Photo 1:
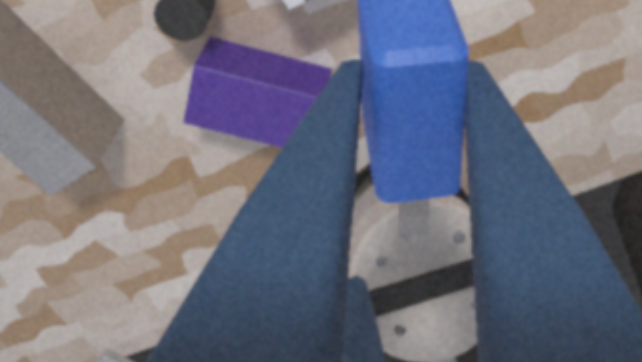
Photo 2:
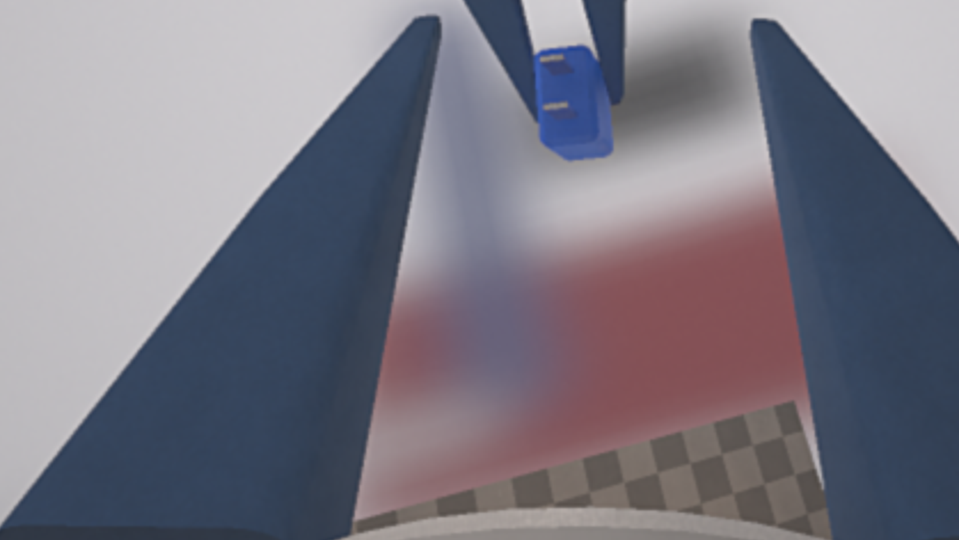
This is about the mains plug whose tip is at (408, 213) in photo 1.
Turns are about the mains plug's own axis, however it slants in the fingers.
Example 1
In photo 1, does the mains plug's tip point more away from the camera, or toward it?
Away

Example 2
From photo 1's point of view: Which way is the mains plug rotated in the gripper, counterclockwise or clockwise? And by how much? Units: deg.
9.9 degrees counterclockwise

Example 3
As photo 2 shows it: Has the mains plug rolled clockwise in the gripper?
Yes

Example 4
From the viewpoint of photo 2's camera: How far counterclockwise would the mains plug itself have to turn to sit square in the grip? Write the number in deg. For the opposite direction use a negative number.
9.9
